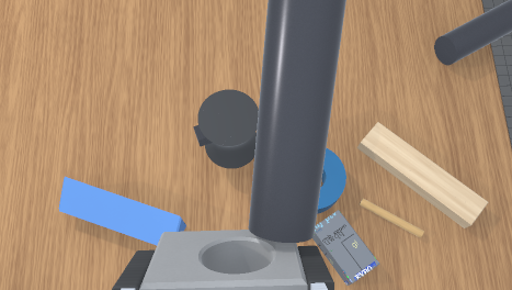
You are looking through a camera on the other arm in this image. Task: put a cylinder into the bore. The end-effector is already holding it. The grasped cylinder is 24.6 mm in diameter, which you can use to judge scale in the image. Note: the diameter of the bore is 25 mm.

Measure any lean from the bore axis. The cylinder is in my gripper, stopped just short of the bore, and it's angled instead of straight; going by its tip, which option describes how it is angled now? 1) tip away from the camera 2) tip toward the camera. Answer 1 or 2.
2
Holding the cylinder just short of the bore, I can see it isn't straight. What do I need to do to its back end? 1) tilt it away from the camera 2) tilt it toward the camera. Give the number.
2
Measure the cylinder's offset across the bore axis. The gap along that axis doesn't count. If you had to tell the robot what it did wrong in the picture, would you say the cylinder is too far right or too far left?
I'd say it's too far right.
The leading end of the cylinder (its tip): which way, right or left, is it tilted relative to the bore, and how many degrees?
Left, 6°
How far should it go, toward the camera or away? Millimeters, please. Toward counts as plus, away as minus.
+12.8 mm
